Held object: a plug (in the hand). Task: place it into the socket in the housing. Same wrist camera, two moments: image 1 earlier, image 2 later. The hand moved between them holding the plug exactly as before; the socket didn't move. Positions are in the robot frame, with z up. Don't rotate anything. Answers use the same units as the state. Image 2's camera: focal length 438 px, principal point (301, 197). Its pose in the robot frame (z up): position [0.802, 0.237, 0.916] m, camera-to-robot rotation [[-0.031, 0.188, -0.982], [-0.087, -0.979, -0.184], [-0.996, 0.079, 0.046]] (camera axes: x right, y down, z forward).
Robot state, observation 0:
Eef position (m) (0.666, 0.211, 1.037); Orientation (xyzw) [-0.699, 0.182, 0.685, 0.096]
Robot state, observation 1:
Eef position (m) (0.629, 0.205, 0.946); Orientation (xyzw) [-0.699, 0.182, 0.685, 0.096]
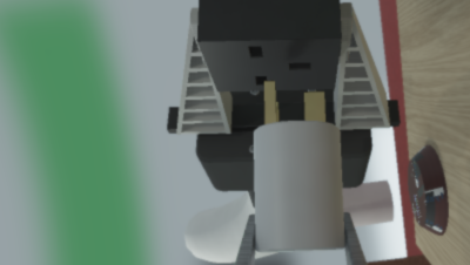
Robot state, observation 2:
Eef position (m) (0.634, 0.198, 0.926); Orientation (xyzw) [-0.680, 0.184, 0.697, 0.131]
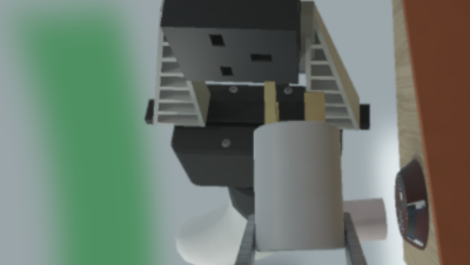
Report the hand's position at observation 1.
(0.629, 0.205, 0.946)
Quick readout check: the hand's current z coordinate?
0.926
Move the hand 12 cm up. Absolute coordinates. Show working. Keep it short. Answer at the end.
Now at (0.634, 0.198, 0.926)
Move by (0.000, 0.000, 0.120)
x: 0.634 + 0.000 = 0.634
y: 0.198 + 0.000 = 0.198
z: 0.926 + 0.120 = 1.046
Answer: (0.634, 0.198, 1.046)
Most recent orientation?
[-0.680, 0.184, 0.697, 0.131]
